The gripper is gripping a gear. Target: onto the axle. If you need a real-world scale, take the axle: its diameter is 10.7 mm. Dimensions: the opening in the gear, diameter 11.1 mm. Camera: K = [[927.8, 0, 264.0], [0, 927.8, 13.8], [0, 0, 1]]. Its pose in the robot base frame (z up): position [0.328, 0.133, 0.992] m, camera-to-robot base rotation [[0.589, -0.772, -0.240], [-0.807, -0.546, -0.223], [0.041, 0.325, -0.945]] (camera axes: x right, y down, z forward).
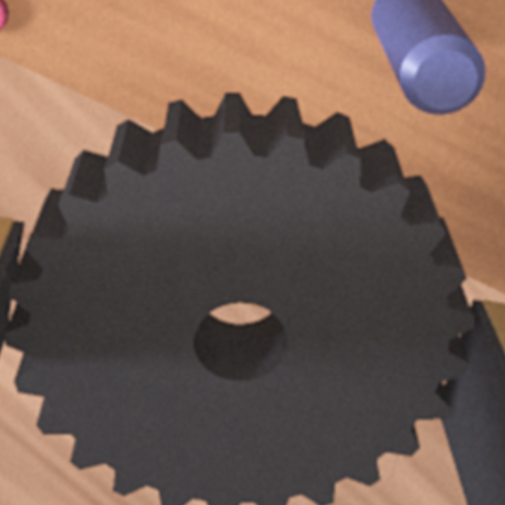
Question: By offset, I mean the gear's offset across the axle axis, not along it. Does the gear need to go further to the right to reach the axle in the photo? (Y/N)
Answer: Y
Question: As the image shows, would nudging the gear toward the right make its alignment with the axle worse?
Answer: No
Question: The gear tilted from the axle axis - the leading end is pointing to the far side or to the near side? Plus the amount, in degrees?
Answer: 0°
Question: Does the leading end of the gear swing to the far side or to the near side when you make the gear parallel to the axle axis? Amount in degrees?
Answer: 0°
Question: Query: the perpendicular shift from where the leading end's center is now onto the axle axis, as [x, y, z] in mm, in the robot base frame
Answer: [37.0, -4.3, 0.0]
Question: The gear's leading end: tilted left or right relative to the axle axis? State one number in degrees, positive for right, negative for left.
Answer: 1
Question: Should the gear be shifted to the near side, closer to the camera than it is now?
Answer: Yes
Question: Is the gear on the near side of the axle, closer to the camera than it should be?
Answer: No
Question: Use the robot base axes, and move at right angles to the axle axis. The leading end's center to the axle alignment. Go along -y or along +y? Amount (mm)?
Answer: -y, 4 mm
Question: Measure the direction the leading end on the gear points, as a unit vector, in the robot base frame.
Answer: [0.02, -0.01, -1.00]
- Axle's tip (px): [445, 80]
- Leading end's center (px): [240, 287]
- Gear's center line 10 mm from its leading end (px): [240, 339]
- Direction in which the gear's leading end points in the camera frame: [-0.02, -0.33, 0.94]
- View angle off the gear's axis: 36°
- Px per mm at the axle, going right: 8.2
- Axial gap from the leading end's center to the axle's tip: 2 mm
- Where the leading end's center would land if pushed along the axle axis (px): [240, 276]
